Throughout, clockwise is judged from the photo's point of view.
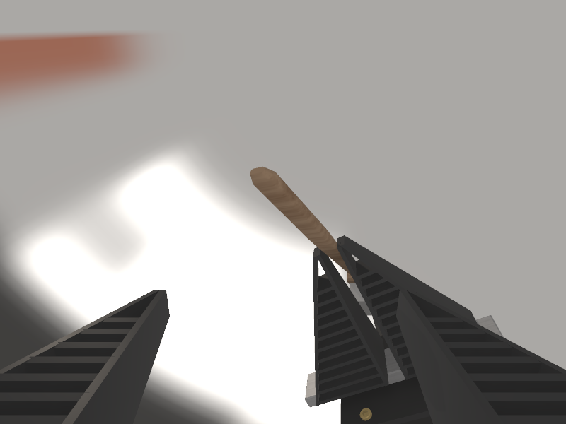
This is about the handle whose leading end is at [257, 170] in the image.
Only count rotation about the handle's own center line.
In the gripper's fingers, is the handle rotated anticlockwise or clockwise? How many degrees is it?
Clockwise, 21.0 degrees
